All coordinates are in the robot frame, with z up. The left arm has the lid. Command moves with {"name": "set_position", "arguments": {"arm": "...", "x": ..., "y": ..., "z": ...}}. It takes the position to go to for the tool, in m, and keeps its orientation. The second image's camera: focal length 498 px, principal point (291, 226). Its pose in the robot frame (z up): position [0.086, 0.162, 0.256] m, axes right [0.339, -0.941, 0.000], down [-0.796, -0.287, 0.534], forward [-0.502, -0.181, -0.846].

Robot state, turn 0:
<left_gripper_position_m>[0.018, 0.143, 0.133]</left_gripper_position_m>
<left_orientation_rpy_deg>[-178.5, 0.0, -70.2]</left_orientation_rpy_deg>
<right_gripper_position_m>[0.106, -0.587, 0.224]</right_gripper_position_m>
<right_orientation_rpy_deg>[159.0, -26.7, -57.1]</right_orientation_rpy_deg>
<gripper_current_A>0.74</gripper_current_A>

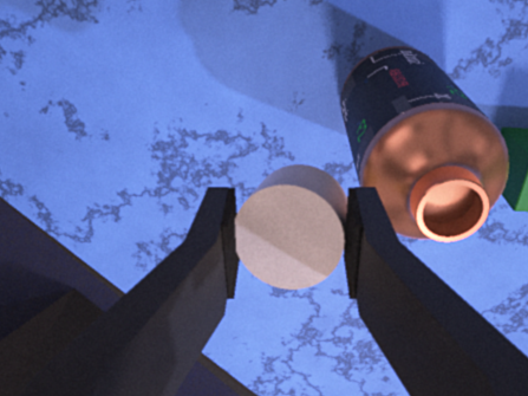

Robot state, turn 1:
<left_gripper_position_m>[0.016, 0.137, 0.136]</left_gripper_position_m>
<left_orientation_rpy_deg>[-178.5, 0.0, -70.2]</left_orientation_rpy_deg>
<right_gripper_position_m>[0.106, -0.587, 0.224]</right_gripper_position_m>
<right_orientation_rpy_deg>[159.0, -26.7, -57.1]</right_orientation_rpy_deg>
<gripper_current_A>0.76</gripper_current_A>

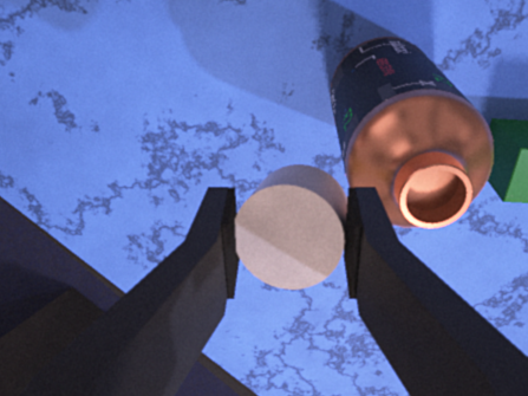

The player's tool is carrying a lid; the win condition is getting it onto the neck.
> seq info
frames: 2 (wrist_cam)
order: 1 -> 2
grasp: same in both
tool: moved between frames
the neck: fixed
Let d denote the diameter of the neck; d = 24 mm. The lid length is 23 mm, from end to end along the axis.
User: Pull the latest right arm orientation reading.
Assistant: [159.0, -26.7, -57.1]

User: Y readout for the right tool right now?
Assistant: -0.587

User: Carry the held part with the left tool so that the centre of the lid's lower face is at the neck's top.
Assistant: {"name": "set_position", "arguments": {"arm": "left", "x": 0.031, "y": 0.096, "z": 0.128}}
